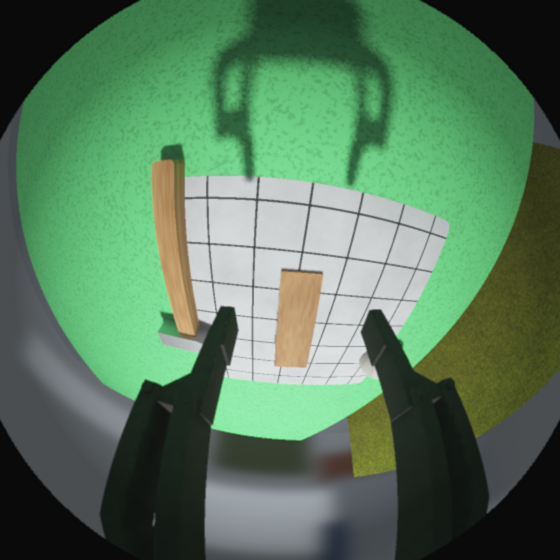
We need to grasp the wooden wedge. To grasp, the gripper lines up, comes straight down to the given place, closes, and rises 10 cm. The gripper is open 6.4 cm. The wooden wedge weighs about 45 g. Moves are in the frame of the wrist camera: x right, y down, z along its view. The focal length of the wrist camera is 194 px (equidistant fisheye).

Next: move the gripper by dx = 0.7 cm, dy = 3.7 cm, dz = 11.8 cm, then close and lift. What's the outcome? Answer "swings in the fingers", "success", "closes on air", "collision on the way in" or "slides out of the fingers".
success

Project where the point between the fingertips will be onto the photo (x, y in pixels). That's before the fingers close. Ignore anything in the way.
(296, 331)

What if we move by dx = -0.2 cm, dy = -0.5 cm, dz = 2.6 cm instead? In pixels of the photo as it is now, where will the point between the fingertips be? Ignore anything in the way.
(294, 304)

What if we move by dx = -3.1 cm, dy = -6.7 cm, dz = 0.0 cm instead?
(241, 188)

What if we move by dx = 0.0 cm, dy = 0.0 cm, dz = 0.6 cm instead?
(301, 318)
